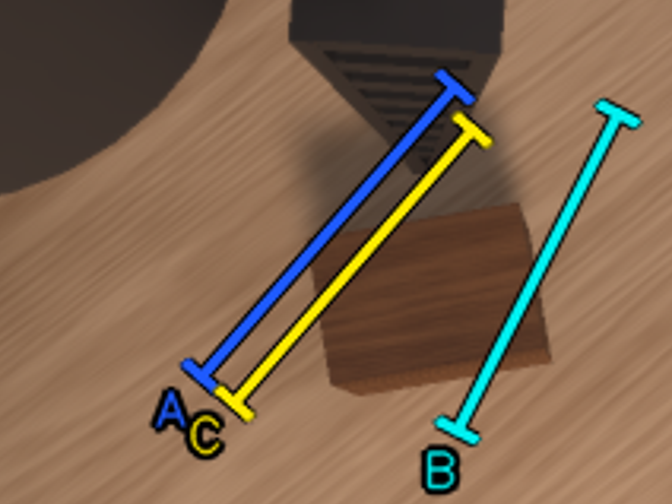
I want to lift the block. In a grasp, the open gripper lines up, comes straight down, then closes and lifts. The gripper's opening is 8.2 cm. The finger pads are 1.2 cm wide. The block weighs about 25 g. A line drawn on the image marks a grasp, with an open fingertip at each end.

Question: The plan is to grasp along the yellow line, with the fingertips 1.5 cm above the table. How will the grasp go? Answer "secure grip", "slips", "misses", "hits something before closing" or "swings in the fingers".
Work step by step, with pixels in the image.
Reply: Open fingertips: [234, 403] and [472, 130]
Way in: clear.
The fingers overlap it by 1.3 cm from their tips.
They meet a corner or a slope.
That's too steep for friction to hold.
Answer: slips
